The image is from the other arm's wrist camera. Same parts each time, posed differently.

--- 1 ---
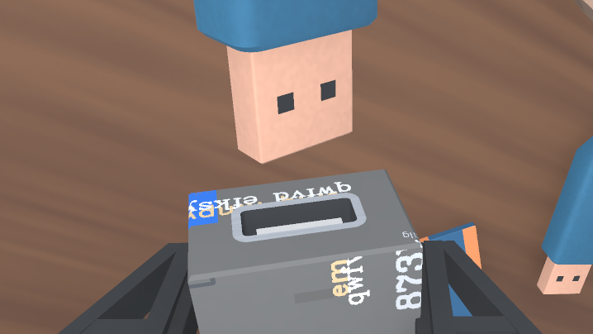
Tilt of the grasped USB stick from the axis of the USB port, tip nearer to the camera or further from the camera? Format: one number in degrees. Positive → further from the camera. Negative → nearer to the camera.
-2
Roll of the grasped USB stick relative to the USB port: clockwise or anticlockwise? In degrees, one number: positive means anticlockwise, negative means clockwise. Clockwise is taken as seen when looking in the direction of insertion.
29
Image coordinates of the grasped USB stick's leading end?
[297, 141]
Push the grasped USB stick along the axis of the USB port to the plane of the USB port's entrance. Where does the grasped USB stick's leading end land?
[303, 209]
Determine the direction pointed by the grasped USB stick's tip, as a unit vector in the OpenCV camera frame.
[-0.01, 0.83, 0.55]

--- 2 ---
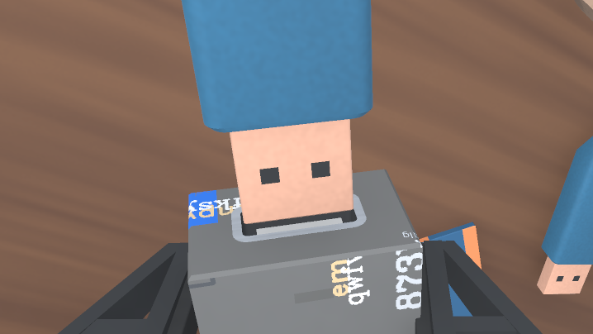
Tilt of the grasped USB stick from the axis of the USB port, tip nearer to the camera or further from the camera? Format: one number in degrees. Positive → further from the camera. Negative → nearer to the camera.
0
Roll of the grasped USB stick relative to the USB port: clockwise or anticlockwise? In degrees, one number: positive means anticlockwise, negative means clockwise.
0
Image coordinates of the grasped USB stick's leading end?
[297, 207]
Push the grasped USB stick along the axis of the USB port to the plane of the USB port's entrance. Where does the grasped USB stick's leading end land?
[298, 216]
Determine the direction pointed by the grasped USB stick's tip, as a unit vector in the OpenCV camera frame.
[0.01, 0.81, 0.58]

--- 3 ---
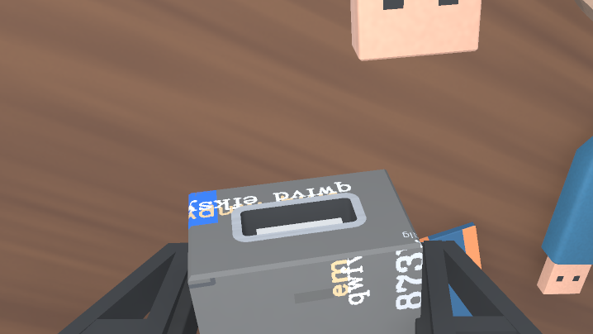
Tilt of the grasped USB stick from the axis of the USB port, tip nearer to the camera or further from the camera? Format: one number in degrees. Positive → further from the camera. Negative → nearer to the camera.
0
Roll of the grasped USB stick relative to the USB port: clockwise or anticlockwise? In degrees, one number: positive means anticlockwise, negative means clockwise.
-1
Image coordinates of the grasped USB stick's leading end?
[414, 49]
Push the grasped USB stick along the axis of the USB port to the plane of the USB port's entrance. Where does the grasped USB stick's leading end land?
[411, 199]
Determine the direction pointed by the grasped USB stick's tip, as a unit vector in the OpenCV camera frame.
[0.01, 0.81, 0.58]

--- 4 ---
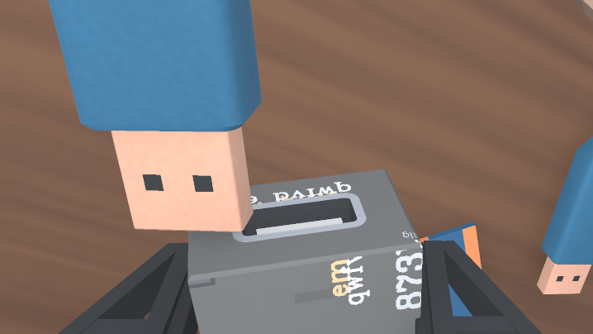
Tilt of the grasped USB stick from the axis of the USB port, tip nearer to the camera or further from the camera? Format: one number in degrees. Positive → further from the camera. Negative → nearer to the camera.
-6
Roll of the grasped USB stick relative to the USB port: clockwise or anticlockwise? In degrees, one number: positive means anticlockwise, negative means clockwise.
-19
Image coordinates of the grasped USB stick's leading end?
[195, 221]
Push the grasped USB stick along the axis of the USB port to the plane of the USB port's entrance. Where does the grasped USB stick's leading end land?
[196, 229]
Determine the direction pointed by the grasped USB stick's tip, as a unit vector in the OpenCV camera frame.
[0.03, 0.87, 0.50]

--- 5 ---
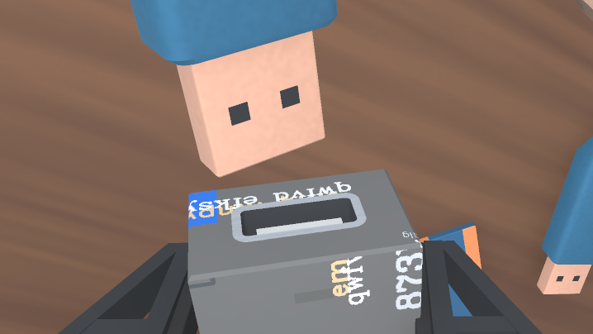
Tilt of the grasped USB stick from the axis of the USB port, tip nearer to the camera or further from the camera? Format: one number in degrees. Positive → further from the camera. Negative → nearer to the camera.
0
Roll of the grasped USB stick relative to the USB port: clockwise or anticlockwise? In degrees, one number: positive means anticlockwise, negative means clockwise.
22
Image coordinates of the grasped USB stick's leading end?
[264, 150]
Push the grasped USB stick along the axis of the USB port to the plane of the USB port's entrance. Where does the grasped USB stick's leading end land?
[274, 229]
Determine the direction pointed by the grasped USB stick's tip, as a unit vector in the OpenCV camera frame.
[0.06, 0.80, 0.59]

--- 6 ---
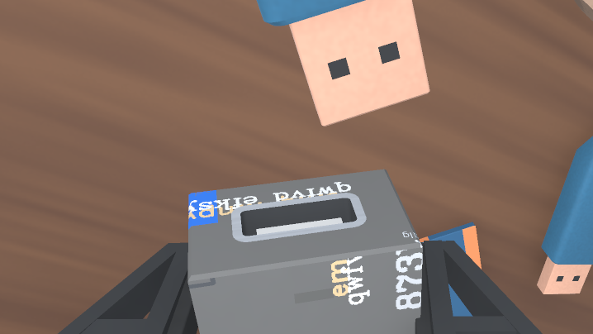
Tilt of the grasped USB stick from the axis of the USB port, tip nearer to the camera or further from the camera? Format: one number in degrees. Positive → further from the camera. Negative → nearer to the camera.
1
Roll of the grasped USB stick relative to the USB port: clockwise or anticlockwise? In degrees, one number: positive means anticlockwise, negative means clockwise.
0
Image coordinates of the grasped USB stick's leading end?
[372, 102]
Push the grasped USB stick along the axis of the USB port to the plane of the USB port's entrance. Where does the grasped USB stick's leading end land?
[374, 193]
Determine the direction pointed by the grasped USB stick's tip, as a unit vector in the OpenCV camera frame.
[0.23, 0.76, 0.60]

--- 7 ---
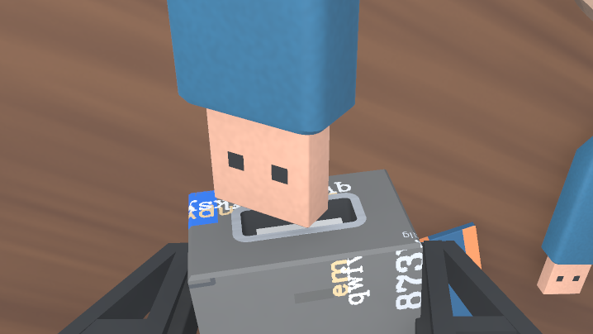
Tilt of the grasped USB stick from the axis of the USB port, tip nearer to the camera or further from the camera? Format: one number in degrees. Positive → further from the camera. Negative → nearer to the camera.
1
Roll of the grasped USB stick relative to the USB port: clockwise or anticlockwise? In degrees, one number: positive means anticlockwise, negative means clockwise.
-38
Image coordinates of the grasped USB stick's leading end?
[271, 204]
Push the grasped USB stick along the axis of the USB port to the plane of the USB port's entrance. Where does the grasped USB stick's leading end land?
[273, 218]
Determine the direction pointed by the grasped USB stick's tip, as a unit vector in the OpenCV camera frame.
[-0.06, 0.81, 0.58]

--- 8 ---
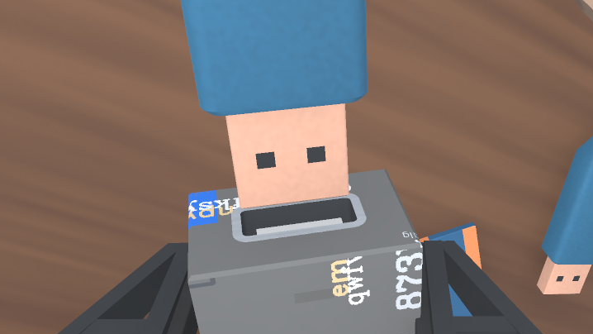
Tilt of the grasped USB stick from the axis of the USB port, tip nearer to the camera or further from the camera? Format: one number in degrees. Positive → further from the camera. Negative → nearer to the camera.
0
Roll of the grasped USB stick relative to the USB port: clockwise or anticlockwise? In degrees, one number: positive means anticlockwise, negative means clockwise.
0
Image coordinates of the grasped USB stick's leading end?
[293, 192]
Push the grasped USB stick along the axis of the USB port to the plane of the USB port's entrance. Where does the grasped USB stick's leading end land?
[295, 209]
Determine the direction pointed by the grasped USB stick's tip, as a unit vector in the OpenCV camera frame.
[0.01, 0.81, 0.58]
